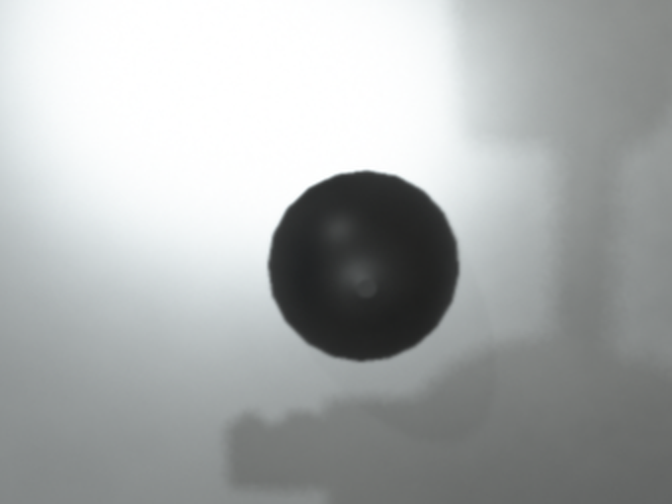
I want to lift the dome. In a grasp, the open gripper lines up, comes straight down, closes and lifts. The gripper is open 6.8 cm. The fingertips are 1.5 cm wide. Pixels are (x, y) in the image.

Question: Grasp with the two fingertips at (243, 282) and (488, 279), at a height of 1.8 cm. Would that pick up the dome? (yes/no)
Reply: no
